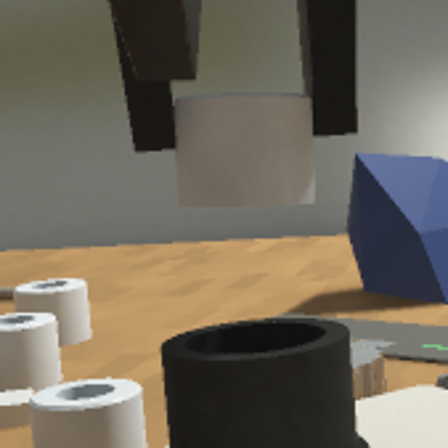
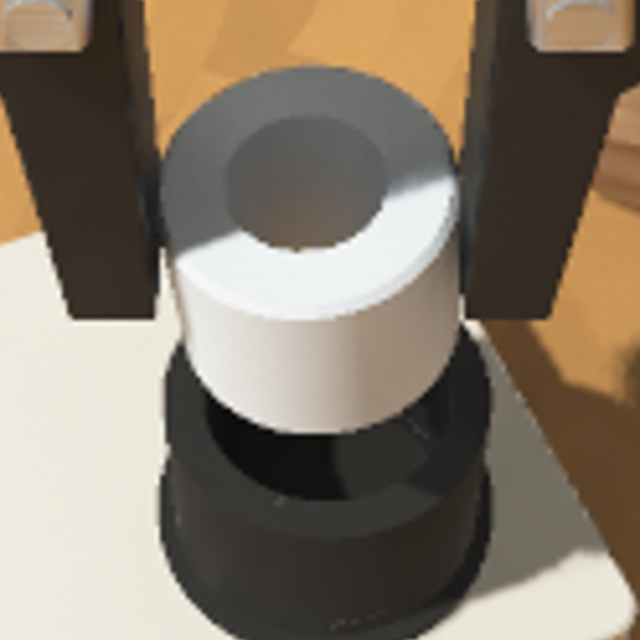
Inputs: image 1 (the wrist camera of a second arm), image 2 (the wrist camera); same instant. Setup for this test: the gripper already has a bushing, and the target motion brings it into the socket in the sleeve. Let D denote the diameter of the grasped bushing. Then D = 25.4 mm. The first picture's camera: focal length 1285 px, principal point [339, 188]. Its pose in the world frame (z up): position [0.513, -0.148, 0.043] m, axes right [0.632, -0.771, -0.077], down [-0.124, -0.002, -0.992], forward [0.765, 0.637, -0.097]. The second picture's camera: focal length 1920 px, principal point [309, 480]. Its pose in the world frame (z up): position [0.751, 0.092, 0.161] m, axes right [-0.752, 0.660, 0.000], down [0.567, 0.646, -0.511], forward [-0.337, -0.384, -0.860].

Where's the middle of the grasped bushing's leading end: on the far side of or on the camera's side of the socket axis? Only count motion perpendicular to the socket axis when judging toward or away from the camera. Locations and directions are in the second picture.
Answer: camera's side
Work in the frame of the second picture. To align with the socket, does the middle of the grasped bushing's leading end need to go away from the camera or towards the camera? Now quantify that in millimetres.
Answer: away, 7 mm
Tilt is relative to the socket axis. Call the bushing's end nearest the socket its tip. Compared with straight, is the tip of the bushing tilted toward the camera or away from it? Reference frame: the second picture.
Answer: The tip is tilted 4° away from the camera.
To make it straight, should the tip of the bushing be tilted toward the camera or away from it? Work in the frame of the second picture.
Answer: The tip should be tilted 4° toward the camera.
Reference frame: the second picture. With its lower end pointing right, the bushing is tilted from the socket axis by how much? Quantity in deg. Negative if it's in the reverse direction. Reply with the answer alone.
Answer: 4
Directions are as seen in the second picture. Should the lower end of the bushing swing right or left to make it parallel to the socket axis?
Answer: left
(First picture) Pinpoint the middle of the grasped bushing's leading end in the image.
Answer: [245, 204]
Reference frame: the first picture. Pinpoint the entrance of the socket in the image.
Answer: [255, 337]
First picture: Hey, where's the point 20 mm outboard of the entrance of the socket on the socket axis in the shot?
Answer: [245, 228]
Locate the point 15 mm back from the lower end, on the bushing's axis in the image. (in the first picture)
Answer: [243, 122]
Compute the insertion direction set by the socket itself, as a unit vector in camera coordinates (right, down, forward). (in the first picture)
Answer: [0.08, 0.99, 0.10]
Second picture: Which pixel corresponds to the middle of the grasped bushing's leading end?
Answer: [320, 311]
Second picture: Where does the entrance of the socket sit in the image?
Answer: [326, 394]
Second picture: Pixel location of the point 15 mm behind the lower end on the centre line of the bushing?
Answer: [309, 216]
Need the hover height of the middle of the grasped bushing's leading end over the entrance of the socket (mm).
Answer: 24 mm
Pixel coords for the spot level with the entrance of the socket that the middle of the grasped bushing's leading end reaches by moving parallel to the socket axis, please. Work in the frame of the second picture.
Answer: [319, 448]
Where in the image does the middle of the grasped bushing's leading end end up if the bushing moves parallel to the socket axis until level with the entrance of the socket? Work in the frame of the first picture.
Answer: [255, 330]
